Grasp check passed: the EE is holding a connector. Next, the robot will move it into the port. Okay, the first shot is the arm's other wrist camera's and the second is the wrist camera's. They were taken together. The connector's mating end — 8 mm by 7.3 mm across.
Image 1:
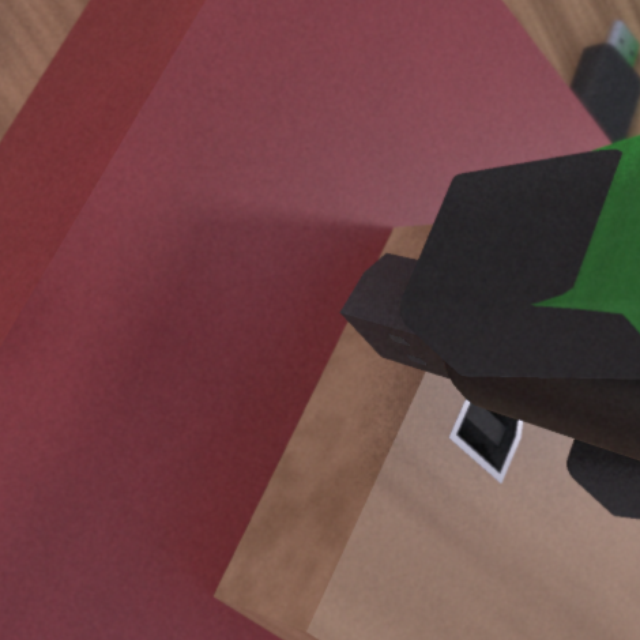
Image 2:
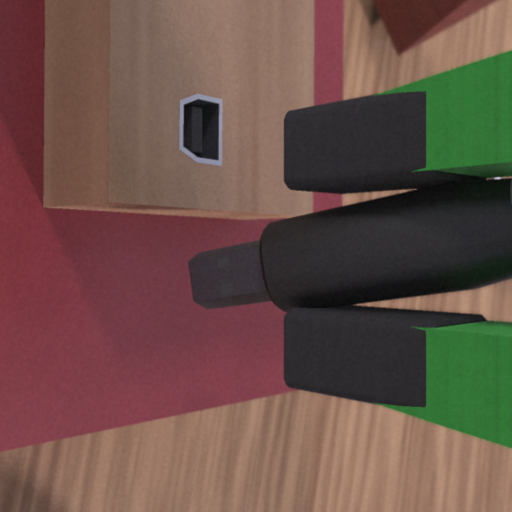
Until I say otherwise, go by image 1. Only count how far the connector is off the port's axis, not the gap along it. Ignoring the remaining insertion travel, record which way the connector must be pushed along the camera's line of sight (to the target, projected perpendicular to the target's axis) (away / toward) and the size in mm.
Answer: Away, 19 mm
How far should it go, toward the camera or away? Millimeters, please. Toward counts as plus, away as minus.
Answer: -19 mm
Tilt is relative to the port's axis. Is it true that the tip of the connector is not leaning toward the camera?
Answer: No
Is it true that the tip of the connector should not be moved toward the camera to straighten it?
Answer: Yes
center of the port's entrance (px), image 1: [492, 422]
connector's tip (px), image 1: [378, 301]
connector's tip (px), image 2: [204, 280]
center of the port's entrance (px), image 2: [201, 128]
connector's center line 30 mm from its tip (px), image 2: [430, 241]
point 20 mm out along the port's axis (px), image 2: [328, 106]
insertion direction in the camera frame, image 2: [-0.63, 0.00, 0.77]
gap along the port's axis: 1 mm
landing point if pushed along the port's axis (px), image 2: [197, 280]
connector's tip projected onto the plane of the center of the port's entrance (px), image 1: [368, 301]
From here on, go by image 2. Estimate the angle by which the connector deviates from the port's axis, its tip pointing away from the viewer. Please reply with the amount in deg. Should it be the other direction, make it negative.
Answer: -8
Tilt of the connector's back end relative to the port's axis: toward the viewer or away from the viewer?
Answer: away
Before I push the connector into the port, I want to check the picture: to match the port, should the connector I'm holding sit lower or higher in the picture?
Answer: higher
